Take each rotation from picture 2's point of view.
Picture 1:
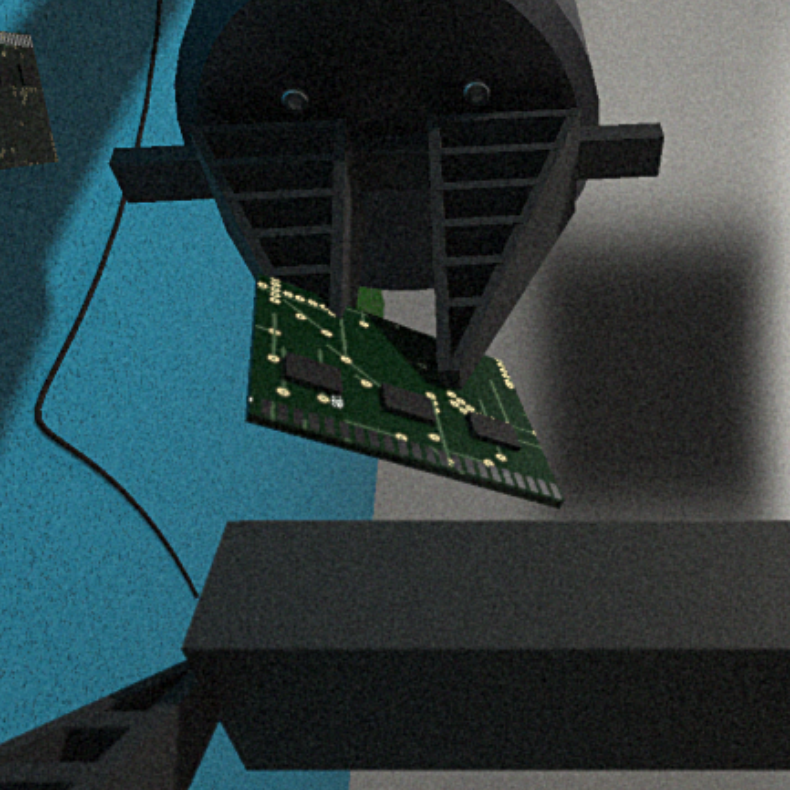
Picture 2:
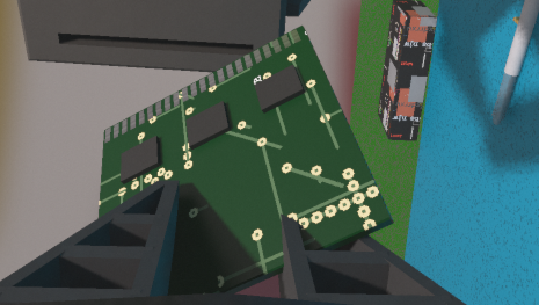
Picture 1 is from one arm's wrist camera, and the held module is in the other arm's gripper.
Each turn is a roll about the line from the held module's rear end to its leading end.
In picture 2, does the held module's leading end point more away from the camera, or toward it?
Away
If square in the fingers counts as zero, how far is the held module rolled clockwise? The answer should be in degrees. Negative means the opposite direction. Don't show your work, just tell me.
-30
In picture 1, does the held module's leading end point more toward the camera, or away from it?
Toward
